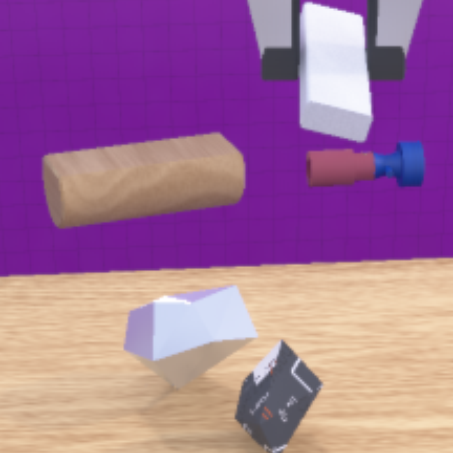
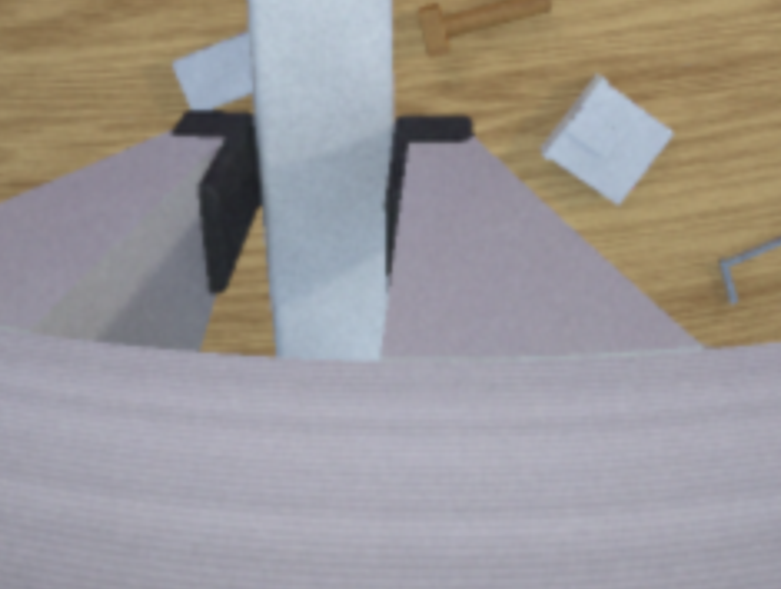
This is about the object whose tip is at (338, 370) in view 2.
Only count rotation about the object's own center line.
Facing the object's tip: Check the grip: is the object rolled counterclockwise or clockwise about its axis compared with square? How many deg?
Clockwise, 15°
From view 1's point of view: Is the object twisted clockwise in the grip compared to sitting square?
Yes
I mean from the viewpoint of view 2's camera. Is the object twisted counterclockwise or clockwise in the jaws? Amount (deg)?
Counterclockwise, 15°
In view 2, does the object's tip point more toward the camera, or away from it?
Away
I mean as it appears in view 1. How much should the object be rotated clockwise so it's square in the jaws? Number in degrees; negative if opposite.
-15
